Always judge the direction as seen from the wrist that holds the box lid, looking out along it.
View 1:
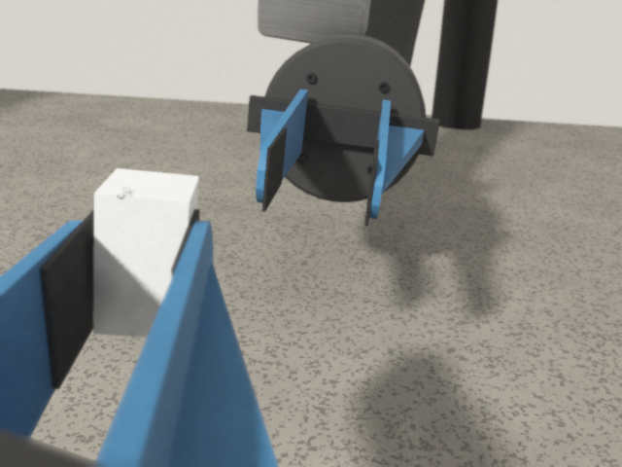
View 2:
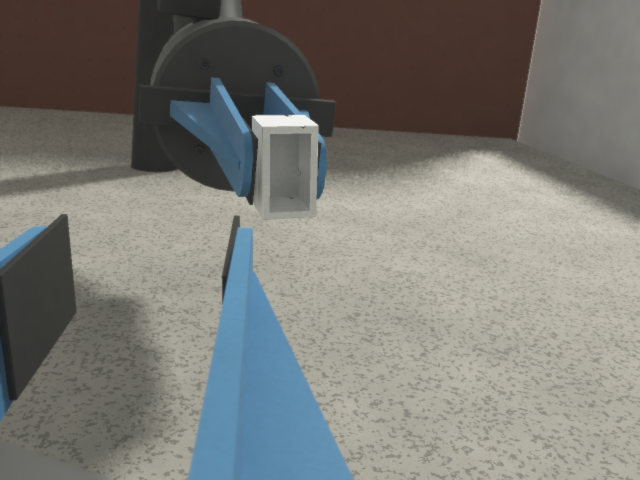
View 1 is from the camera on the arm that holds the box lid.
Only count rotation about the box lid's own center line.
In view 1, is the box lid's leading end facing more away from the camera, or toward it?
Away
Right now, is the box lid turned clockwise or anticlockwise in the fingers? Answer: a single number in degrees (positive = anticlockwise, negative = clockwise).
-5.0
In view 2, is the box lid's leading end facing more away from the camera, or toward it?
Toward
